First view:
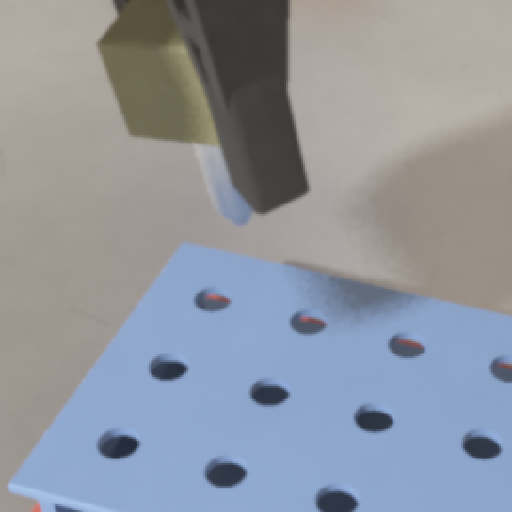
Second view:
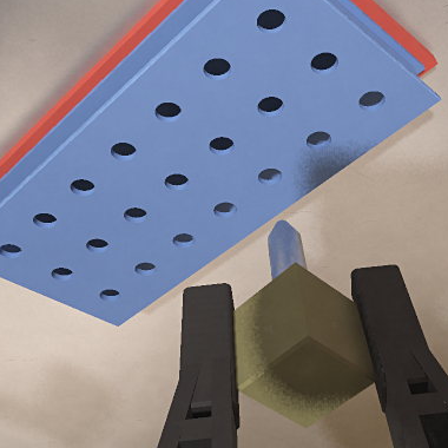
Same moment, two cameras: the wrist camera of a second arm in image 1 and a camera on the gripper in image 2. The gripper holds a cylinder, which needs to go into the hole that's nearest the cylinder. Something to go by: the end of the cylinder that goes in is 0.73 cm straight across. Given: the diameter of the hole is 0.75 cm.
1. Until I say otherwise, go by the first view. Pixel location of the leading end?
(241, 219)
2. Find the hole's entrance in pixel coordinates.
(270, 391)
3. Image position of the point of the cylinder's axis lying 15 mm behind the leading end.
(218, 141)
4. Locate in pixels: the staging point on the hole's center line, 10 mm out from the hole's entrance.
(266, 353)
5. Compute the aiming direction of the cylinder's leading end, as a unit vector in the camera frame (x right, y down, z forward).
[0.09, 0.61, 0.79]
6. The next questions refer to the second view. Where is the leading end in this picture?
(281, 224)
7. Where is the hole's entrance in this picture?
(270, 106)
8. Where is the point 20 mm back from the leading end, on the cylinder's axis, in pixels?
(294, 302)
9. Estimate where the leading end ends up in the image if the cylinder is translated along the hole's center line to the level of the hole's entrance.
(264, 99)
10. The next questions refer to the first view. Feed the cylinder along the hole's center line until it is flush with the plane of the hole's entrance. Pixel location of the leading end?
(259, 402)
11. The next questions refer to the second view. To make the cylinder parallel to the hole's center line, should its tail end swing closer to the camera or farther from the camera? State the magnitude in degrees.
9 deg farther
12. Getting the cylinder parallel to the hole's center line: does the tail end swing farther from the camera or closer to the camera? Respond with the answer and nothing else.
Farther
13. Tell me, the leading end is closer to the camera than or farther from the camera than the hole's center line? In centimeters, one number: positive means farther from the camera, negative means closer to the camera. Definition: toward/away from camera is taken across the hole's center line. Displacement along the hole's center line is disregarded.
-0.30
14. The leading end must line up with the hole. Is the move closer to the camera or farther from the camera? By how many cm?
0.30 cm farther
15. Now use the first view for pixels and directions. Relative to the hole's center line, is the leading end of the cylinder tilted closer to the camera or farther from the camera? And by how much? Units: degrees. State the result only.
3 deg farther
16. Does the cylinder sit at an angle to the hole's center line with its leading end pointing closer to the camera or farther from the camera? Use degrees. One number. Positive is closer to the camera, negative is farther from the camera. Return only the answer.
-3
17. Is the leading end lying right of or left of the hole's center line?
Left
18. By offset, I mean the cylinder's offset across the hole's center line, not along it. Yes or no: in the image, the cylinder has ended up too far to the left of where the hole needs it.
Yes
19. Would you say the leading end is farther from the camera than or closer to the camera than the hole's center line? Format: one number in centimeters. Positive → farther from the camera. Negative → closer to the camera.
-0.26
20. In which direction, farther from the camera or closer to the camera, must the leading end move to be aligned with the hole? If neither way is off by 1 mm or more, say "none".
Farther
